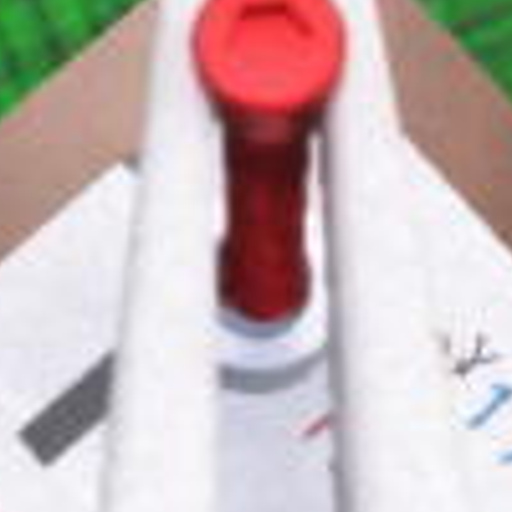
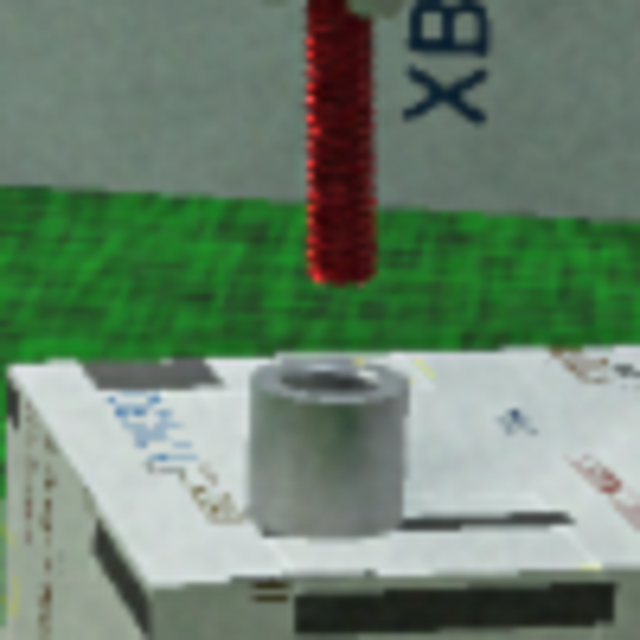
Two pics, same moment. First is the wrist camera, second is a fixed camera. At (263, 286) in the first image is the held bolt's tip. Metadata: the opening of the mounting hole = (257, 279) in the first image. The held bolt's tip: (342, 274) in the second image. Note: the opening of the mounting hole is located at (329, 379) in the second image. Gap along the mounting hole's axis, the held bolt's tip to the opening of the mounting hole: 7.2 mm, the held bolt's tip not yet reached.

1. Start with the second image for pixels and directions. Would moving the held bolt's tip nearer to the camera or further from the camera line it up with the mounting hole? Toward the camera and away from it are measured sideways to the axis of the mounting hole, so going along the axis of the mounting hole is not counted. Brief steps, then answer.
Bottom at (342, 274), mounting hole at (329, 379)
Gap along the axis ≈ 7.2 mm
Pushed straight in, it lands at (337, 373)
Its miss has a component of 6.8 px further from the camera
Scale that way ≈ 3.98 px/mm
Offset = 6.8 / 3.98 = 1.7 mm
Answer: Nearer
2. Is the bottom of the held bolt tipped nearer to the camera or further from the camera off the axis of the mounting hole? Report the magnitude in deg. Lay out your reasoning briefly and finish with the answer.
If it were straight, the held bolt would be seen about 75° from end-on
It's seen about 68° from end-on
Its top leans 75 - 68 = 7° nearer to the camera, so its bottom points further from the camera
Answer: Further, 7°
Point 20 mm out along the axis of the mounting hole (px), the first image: (262, 212)
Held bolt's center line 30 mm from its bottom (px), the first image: (267, 97)
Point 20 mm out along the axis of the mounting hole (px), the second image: (342, 100)
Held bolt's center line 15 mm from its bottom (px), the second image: (339, 72)
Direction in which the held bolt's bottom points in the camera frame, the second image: [0.03, 0.93, 0.37]
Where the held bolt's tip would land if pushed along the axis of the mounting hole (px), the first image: (261, 308)
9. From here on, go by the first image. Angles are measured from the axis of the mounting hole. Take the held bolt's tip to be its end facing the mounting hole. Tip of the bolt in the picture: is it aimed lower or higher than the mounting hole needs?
lower
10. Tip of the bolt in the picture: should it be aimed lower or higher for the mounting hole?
higher
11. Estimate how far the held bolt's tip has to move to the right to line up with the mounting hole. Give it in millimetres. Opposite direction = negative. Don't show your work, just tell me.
-0.2
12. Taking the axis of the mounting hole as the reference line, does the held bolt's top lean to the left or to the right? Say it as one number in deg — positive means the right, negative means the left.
0
